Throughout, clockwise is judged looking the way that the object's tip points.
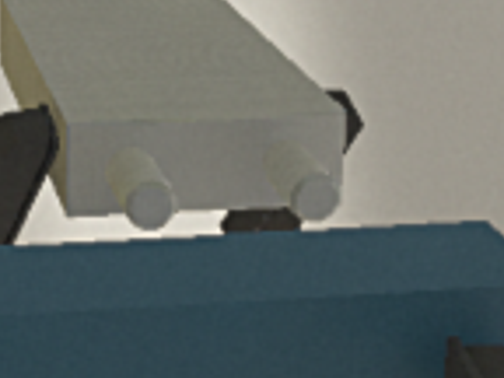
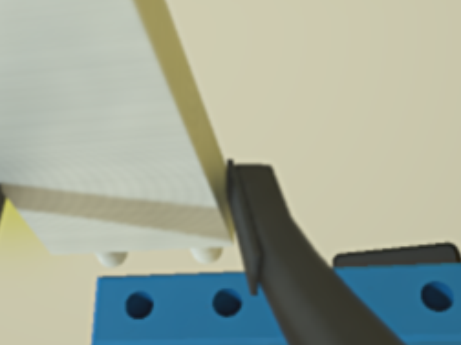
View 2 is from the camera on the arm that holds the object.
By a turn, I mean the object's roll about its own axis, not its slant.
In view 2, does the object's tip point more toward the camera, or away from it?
away
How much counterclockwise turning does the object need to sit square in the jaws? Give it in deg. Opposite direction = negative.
4
